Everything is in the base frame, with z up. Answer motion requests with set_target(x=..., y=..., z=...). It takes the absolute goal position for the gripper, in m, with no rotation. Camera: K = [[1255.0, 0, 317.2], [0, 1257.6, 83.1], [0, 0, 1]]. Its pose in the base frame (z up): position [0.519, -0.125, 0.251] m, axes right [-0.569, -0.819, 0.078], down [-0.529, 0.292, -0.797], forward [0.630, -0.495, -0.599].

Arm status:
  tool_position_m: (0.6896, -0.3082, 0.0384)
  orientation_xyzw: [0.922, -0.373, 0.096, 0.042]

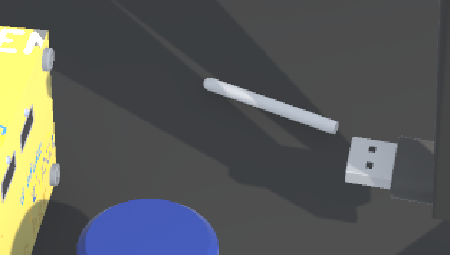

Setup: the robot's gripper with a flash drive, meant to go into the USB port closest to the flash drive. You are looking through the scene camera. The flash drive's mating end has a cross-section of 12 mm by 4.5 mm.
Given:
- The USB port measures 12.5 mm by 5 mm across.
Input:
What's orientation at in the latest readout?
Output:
[0.922, -0.373, 0.096, 0.042]
